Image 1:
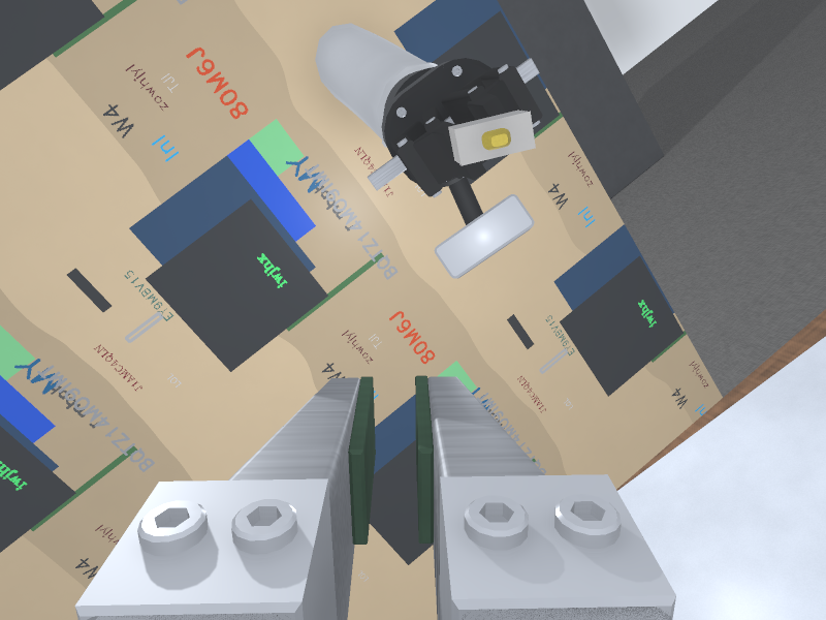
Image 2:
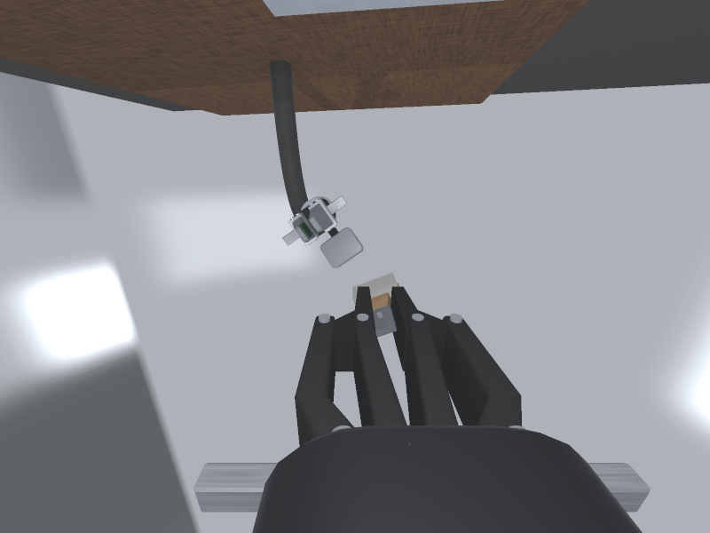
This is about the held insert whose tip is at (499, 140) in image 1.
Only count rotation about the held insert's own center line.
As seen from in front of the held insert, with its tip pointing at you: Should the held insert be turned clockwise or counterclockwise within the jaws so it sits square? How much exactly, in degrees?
22° counterclockwise
